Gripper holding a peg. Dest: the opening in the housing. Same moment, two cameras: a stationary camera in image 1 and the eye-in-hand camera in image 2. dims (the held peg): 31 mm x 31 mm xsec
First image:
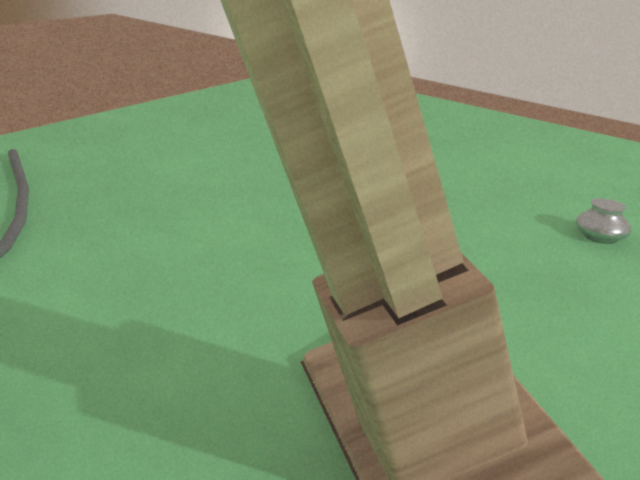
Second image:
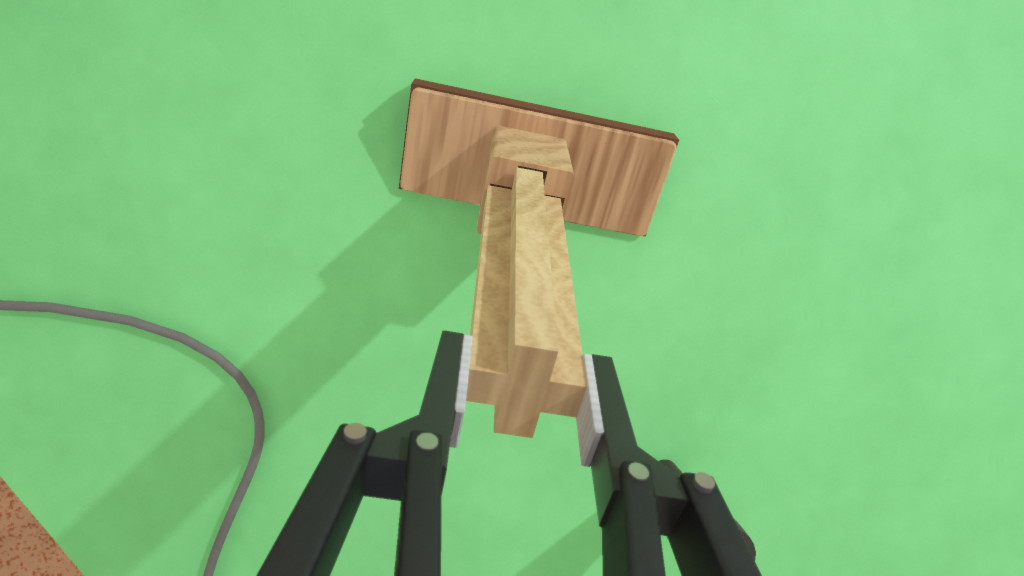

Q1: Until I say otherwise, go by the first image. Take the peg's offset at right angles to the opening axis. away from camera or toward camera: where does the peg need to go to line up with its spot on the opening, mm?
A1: toward camera, 1.2 mm

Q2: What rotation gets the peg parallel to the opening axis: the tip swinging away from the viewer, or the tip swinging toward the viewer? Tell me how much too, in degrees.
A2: toward, 1°

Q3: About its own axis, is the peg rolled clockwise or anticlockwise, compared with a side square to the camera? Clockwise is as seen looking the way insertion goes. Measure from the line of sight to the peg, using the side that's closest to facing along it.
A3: anticlockwise

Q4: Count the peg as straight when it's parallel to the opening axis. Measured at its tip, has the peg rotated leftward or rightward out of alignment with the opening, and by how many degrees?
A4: Rightward, 2°

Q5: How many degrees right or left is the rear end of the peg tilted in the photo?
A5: 2° left.
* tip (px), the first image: [396, 278]
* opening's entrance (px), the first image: [397, 284]
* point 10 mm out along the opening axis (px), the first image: [388, 249]
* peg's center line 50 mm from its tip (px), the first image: [334, 90]
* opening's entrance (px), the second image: [524, 204]
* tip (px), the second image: [522, 203]
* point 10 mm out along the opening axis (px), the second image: [524, 213]
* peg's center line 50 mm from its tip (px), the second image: [522, 262]
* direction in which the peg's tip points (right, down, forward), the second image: [0.01, -0.54, 0.84]
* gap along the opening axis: 0.8 mm
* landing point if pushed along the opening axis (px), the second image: [522, 203]
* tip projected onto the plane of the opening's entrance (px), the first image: [397, 281]
